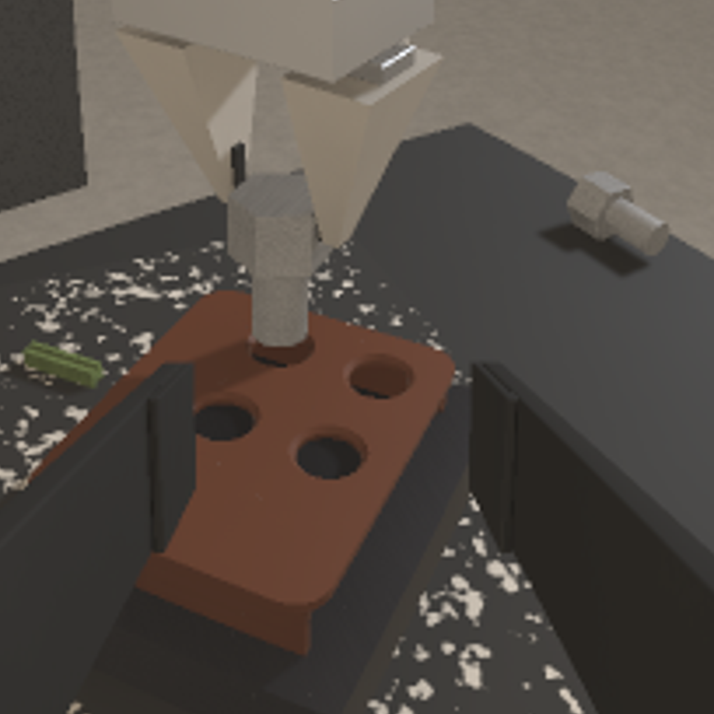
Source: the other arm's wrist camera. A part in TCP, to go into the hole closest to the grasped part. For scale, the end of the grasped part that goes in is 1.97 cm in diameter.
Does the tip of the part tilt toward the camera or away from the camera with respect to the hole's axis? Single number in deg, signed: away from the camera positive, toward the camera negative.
0.0
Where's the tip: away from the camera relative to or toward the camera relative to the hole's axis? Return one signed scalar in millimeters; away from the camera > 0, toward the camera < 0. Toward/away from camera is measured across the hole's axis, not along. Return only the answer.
0.0
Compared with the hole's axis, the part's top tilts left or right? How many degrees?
0.0°
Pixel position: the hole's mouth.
(280, 345)
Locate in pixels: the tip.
(279, 330)
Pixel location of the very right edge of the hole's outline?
(310, 345)
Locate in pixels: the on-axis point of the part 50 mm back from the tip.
(281, 205)
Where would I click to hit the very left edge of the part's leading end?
(251, 330)
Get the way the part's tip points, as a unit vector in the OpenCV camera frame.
[-0.04, 0.80, 0.60]
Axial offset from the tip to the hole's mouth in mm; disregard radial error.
6.6 mm
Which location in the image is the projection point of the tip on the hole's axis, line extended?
(280, 330)
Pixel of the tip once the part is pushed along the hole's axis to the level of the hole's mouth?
(279, 345)
